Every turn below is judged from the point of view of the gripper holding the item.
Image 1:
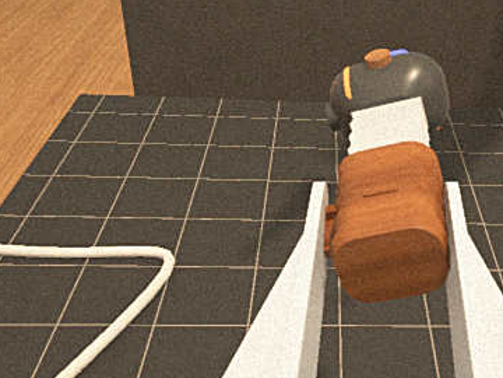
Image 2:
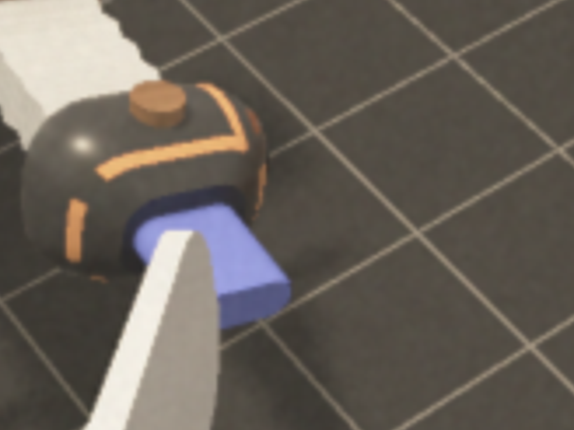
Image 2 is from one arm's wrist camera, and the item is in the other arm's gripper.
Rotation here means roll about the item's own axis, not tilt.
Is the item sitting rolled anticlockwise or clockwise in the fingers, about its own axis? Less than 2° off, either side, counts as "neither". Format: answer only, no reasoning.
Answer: Anticlockwise

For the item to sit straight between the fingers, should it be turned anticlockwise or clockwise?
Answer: Clockwise

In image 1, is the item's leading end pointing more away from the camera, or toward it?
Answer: Away
